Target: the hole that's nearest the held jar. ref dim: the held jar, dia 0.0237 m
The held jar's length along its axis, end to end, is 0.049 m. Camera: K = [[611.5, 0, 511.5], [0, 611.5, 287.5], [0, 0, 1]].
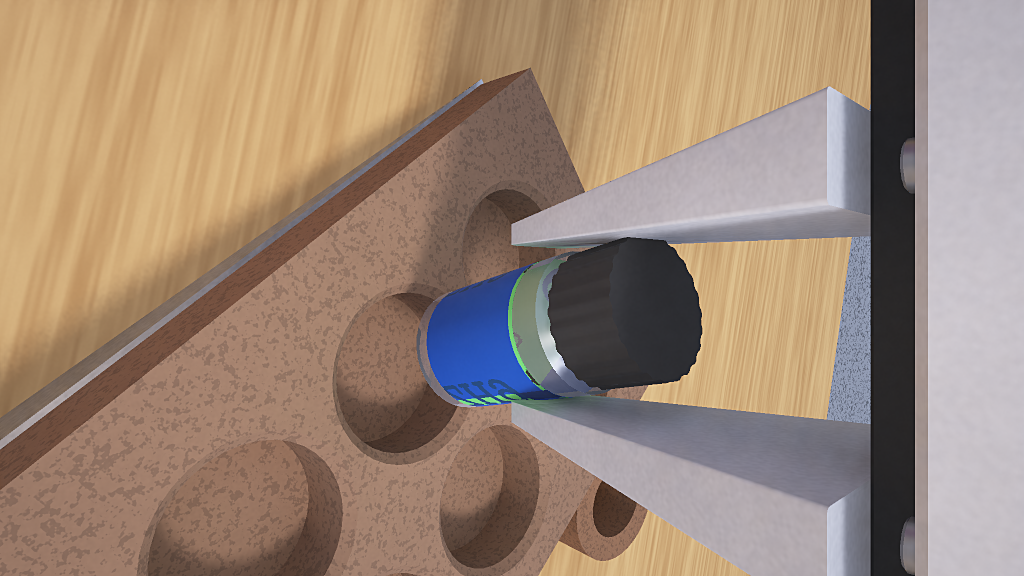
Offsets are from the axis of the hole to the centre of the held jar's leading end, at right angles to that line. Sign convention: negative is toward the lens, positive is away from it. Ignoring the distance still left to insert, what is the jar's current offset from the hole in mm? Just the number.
4.8

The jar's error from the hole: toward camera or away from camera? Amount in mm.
Away from camera, 4.8 mm.

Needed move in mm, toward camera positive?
4.8 mm

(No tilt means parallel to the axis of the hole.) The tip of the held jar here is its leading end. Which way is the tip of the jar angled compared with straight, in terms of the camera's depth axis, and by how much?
Away from the camera, 7°

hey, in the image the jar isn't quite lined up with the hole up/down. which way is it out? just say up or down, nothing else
up

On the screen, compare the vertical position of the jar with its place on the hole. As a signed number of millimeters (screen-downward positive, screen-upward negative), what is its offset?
-6.0 mm

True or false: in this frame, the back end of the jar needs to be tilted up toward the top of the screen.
False
